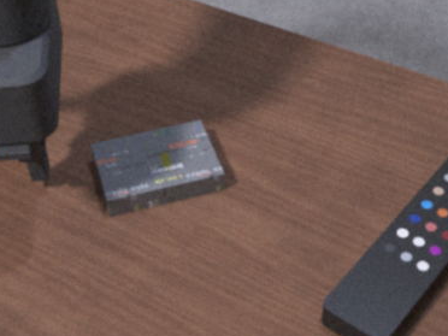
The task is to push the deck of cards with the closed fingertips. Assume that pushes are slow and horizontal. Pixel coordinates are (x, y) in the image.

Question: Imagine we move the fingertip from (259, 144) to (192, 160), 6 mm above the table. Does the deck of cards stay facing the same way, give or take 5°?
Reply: Yes
